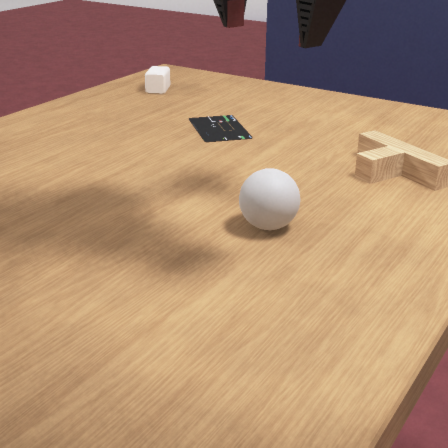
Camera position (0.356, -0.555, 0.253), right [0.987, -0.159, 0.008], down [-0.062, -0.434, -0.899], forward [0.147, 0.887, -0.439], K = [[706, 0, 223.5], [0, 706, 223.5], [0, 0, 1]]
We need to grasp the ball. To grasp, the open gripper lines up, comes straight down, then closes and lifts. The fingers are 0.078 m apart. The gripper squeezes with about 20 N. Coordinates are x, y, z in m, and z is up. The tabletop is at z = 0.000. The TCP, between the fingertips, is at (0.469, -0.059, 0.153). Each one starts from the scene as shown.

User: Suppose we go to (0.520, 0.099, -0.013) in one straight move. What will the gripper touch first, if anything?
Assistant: The table

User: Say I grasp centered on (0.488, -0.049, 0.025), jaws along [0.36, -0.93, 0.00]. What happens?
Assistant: It's held firmly, and lifts cleanly.

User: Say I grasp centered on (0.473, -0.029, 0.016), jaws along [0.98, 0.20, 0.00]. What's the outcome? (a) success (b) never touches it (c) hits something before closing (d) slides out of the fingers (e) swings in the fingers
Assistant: d

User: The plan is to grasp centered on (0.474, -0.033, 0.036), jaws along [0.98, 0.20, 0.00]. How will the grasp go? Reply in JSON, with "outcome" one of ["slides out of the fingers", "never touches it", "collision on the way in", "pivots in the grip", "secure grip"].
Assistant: {"outcome": "slides out of the fingers"}

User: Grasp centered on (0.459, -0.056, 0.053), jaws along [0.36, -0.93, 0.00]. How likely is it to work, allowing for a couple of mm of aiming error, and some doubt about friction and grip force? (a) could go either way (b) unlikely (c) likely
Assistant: b

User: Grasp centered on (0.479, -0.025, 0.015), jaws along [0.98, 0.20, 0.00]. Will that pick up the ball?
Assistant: No

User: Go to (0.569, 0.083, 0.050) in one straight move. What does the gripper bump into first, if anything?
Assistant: Nothing

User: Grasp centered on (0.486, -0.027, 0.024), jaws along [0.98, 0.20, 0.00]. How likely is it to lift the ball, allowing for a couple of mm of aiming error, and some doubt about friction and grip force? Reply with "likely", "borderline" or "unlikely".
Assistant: unlikely
